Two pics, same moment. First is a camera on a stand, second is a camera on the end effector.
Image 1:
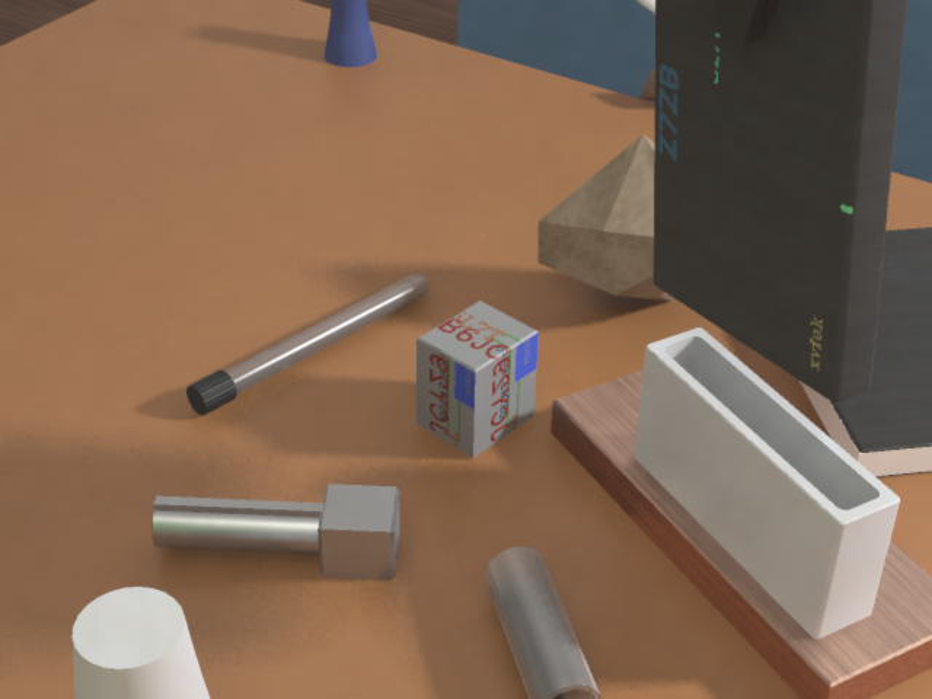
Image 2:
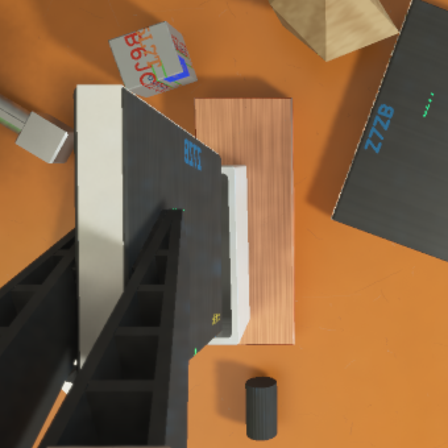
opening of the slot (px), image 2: (215, 257)
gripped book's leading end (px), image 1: (754, 334)
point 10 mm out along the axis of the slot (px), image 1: (770, 385)
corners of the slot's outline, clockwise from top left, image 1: (660, 347), (698, 334), (883, 495), (842, 512)
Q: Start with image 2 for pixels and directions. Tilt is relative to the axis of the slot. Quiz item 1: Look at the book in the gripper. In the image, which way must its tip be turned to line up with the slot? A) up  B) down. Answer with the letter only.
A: A
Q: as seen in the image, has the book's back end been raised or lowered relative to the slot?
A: it's been raised.
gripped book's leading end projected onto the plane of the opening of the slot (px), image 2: (216, 237)
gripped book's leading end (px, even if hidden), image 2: (207, 244)
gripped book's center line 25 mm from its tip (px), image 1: (758, 242)
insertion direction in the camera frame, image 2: [-0.01, -0.16, 0.99]
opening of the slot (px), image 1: (765, 417)
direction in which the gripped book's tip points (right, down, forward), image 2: [0.00, -0.03, 1.00]
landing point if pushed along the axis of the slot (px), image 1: (744, 397)
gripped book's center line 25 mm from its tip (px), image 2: (193, 245)
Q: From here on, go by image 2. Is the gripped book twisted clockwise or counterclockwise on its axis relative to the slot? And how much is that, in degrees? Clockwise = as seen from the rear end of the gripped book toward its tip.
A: 0 degrees
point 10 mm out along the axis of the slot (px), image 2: (211, 261)
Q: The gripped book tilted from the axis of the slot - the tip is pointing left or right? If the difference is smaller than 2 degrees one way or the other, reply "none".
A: none
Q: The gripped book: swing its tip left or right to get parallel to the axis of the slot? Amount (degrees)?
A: 1 degree left
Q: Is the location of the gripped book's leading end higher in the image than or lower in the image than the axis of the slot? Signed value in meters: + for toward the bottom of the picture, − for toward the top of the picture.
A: -0.0088
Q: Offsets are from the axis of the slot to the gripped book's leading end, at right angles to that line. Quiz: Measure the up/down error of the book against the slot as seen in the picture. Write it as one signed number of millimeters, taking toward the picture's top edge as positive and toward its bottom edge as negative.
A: +8.8 mm
